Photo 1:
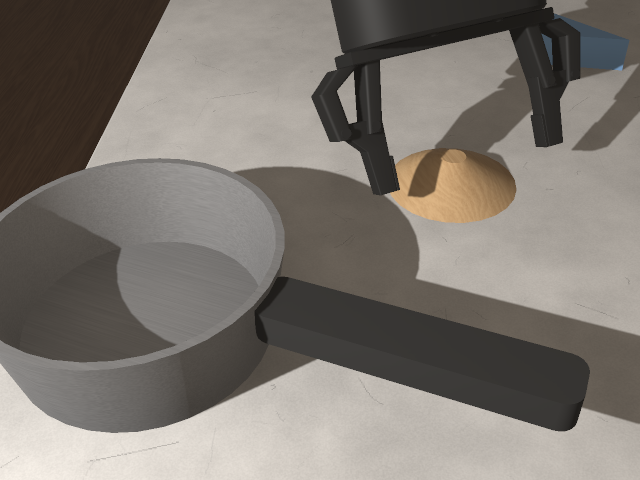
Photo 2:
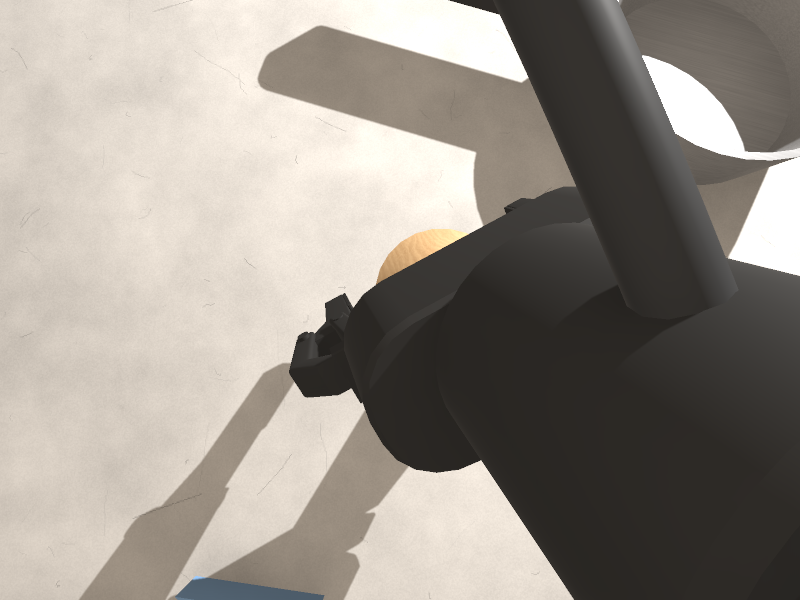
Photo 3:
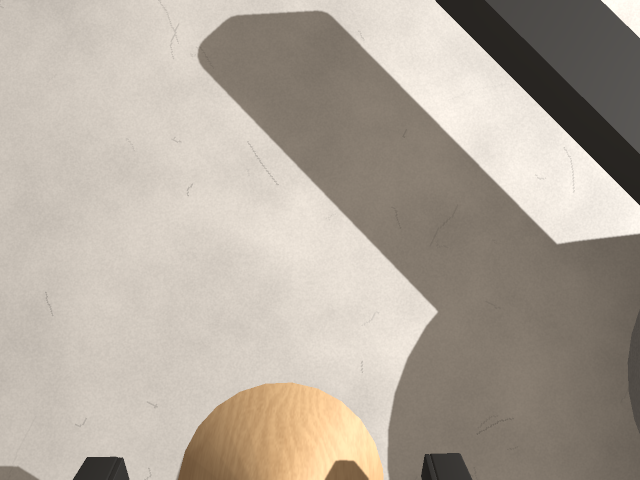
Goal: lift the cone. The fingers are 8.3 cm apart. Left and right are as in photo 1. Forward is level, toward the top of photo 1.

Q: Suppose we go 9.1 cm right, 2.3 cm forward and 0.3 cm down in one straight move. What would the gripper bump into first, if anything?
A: Nothing
